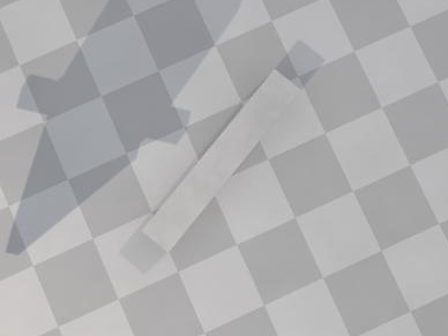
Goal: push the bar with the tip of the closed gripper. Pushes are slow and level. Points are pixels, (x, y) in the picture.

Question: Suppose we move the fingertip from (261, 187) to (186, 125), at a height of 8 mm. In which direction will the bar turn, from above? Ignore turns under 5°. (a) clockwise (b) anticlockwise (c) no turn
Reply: b
